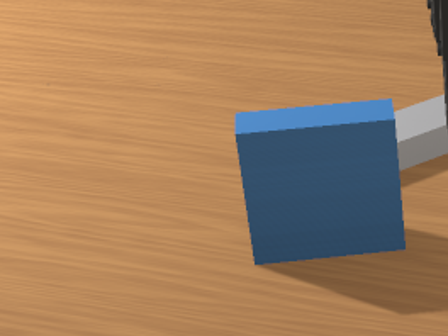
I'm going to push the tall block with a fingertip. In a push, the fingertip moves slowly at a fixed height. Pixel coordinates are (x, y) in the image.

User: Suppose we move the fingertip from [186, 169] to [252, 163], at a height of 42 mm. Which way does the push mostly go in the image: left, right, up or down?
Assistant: right

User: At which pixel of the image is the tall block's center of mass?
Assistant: [322, 182]

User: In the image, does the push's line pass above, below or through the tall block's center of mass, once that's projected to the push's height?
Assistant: Through it

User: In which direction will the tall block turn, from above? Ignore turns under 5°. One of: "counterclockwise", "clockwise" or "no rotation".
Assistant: no rotation
